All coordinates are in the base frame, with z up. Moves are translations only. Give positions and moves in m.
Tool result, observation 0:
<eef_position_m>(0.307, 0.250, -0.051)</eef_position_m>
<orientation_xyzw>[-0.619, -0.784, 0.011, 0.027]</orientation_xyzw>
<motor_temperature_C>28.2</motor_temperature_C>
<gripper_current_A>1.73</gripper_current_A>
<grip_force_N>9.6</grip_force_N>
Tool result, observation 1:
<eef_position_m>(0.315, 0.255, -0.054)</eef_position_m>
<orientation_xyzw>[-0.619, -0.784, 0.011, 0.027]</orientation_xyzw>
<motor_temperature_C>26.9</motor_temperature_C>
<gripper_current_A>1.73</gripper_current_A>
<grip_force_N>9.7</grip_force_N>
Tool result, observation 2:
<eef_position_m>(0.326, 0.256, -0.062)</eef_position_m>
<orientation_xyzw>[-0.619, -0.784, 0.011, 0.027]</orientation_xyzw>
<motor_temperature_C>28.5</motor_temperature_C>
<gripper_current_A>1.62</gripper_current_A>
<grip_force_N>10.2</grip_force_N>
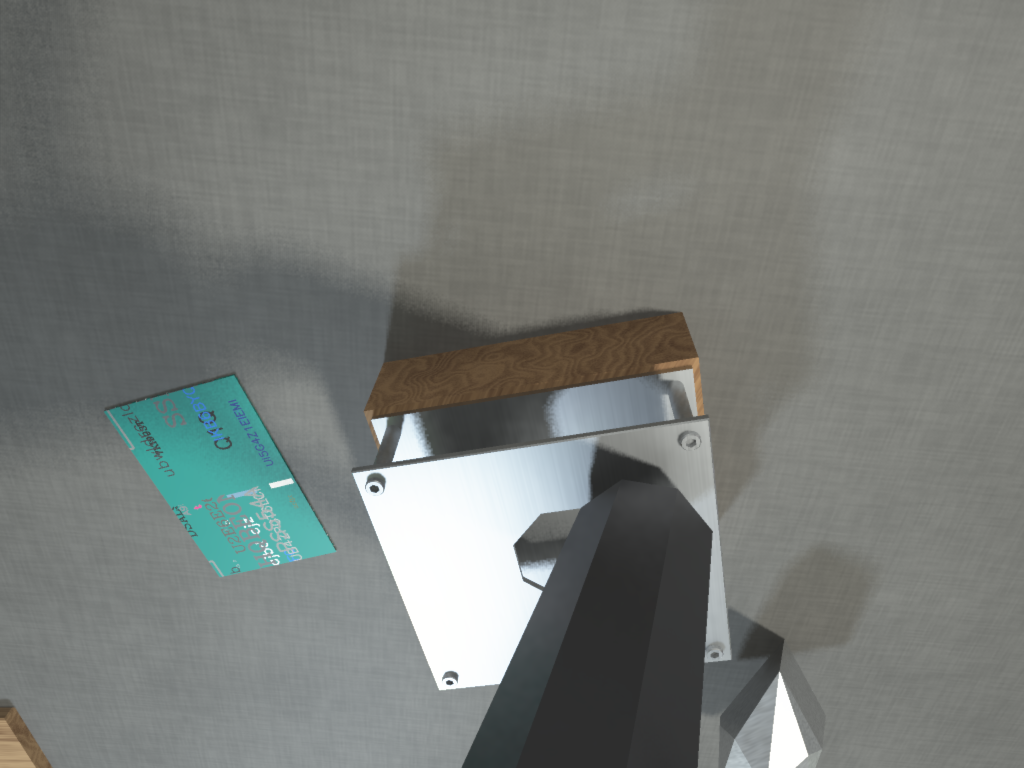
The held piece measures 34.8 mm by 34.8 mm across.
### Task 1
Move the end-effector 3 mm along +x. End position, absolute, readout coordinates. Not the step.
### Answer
(0.329, 0.256, -0.062)

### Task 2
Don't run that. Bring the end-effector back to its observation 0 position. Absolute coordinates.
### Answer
(0.307, 0.250, -0.051)

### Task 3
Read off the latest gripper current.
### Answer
1.62 A

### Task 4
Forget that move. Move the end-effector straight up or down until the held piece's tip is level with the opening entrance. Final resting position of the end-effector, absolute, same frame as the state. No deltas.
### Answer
(0.326, 0.256, -0.073)
